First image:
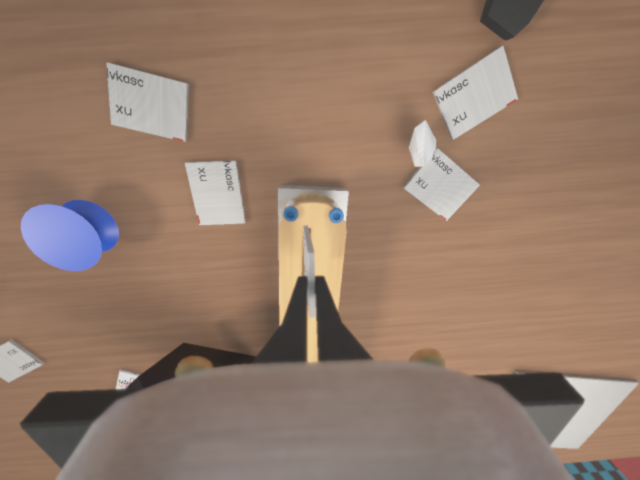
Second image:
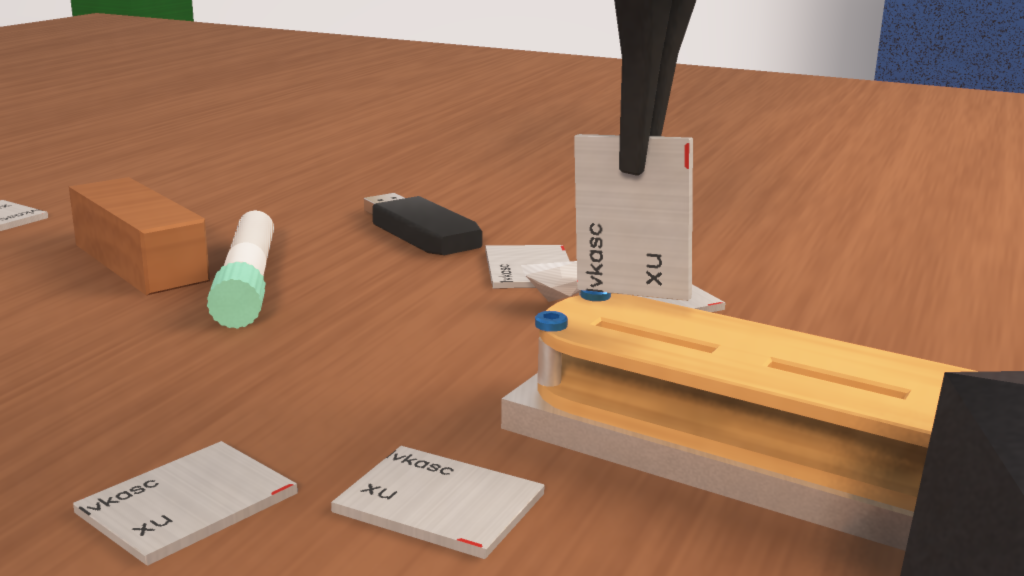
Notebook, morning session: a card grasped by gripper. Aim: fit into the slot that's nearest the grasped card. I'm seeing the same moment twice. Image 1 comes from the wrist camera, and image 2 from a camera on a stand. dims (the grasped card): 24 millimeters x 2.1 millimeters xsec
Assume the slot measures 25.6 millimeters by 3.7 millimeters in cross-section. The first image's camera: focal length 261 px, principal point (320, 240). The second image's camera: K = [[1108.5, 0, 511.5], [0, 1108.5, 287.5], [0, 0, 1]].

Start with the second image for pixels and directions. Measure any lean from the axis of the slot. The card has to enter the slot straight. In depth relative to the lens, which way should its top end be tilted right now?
Toward the lens
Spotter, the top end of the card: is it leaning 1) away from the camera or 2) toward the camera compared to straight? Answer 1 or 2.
1
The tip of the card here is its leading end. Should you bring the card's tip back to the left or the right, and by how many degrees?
The left, 4°
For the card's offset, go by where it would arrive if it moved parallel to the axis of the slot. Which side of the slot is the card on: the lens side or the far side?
the far side
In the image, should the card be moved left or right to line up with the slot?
Right
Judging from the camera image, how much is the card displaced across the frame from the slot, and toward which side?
4.7 mm toward the left
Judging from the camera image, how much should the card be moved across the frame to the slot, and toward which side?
4.7 mm toward the right
